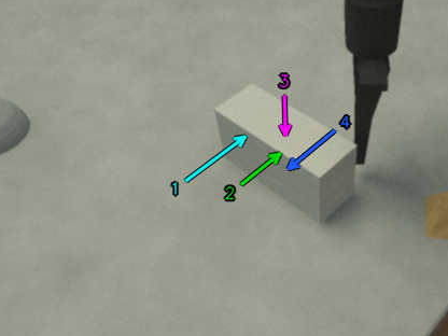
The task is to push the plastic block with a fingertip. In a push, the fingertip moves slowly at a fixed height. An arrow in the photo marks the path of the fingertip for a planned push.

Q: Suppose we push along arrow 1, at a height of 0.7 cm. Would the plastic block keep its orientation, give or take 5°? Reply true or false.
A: false
